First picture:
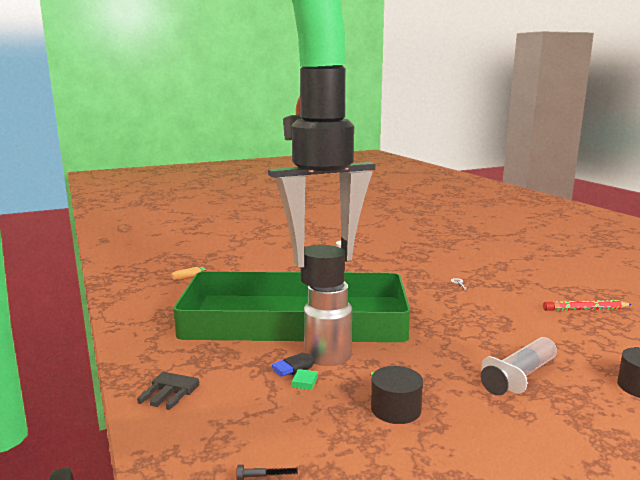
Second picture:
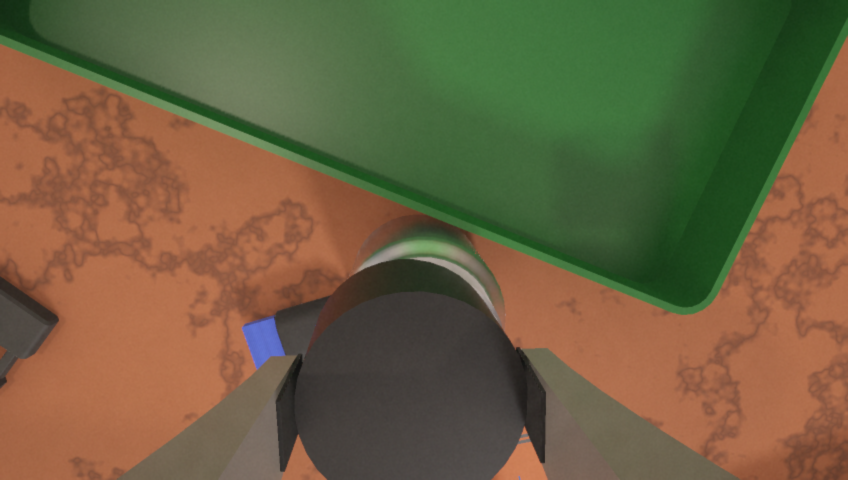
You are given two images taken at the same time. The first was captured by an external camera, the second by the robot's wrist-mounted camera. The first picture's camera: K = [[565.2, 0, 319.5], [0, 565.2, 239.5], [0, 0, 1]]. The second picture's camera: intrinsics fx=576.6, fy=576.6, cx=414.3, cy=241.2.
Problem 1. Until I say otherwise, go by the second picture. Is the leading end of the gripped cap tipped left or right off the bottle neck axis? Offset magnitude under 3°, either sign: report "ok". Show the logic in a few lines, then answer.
Leading end at (405, 348)
30 mm back along its center line: (412, 405)
If it were straight, that would be at (406, 405)
The difference has a component of 6.3 px right
At about 5.39 px/mm, that's 6.3 / 5.39 = 1.2 mm
Its rear end leans asin(1.2 / 30) = 2° that way, so its leading end points left
Answer: ok
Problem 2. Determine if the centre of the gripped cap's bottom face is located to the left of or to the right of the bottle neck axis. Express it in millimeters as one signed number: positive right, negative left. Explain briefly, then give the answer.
Leading end at (405, 348), bottle neck at (425, 351)
Gap along the axis ≈ 5.0 mm
Pushed straight on, it lands at (405, 341)
Its miss has a component of 20.2 px left
Scale that way ≈ 4.07 px/mm
Offset = 20.2 / 4.07 = 5.0 mm
Answer: -5.0
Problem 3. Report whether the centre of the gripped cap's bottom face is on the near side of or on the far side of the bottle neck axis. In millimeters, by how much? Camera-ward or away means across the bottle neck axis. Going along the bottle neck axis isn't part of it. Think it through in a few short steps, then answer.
The second picture: leading end at (405, 348), bottle neck at (425, 351)
The first picture: leading end at (322, 280), bottle neck at (328, 284)
Let g be the gap along the axis, d the offset away from the second picture's camera, and s the offset to the right in the second picture
s ≈ -5.0 mm
In the second picture it looks -1.2 mm out along the axis: 0.35 g + 0.93 d + 0.05 s = -1.2
In the first picture it looks 4.9 mm out along the axis: 0.93 g - 0.34 d + 0.16 s = 4.9
Solving: g = 5.1 mm, d = -2.9 mm
Answer: 2.9 mm to the near side
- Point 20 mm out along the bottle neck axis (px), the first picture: (328, 266)
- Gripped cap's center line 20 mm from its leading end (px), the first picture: (323, 260)
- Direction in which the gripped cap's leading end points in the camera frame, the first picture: [-0.03, 0.96, 0.28]
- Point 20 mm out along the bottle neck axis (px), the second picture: (429, 384)
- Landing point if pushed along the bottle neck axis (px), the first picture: (322, 284)
